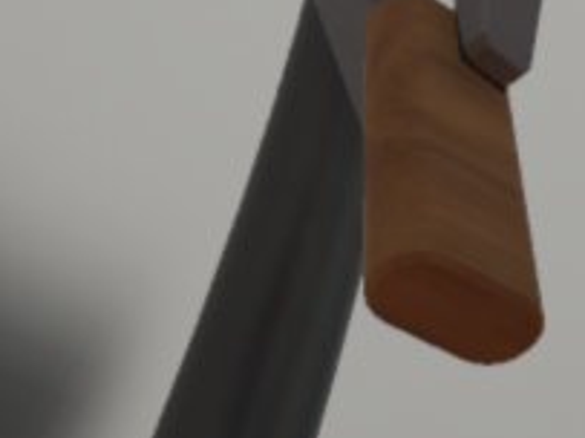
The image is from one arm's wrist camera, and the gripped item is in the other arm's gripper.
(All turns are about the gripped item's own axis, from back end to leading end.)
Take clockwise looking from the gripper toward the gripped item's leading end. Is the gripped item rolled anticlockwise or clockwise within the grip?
Clockwise
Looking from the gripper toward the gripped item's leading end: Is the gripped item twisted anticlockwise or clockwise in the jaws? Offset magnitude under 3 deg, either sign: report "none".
Clockwise
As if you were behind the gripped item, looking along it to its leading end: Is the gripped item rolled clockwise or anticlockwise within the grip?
Clockwise
